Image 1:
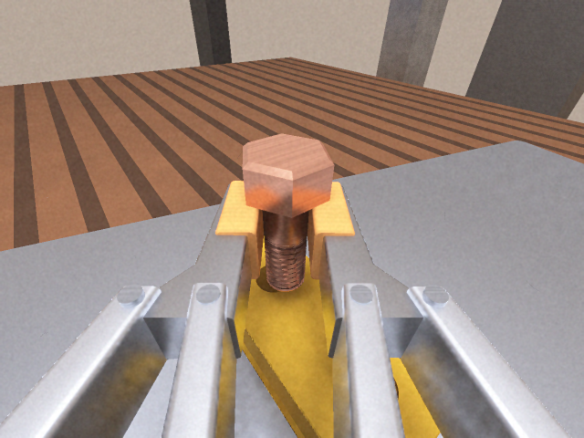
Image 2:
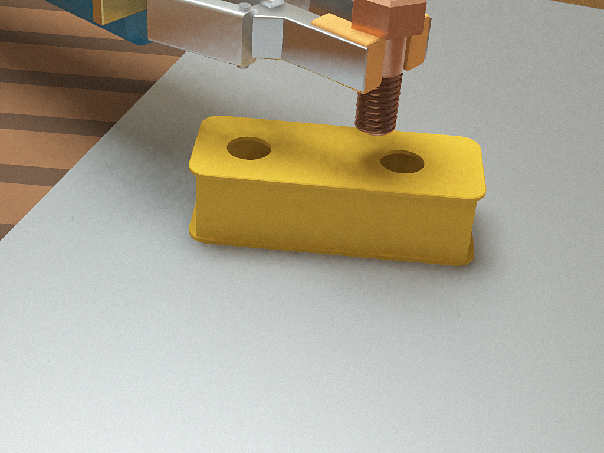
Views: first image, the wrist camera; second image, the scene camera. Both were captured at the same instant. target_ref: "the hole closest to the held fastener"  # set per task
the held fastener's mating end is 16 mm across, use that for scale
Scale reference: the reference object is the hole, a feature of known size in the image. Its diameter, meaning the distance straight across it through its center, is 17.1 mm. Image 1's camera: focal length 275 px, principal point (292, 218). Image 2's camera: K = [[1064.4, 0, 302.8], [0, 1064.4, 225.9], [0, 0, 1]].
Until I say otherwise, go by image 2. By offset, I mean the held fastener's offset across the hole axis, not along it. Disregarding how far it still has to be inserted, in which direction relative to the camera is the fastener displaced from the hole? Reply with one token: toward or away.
away

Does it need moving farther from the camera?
No.

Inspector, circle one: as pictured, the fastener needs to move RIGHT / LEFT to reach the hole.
Right
